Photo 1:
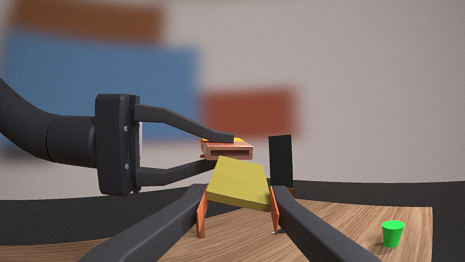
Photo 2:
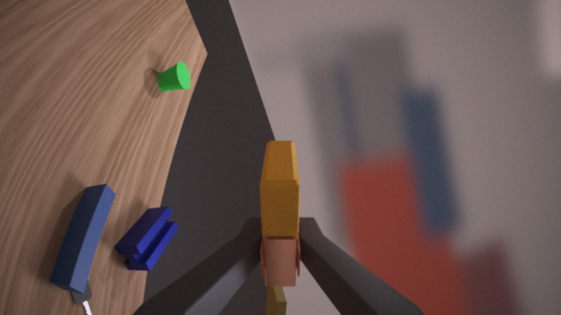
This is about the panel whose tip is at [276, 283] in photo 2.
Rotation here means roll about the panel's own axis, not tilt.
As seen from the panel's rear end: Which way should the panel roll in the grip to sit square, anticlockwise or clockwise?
Anticlockwise
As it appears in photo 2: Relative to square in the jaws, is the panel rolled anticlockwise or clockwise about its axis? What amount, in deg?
12° anticlockwise
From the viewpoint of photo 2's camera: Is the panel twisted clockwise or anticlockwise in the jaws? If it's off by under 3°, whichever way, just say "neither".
Anticlockwise
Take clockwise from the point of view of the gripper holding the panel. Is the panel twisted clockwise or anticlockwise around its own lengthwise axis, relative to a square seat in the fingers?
Clockwise
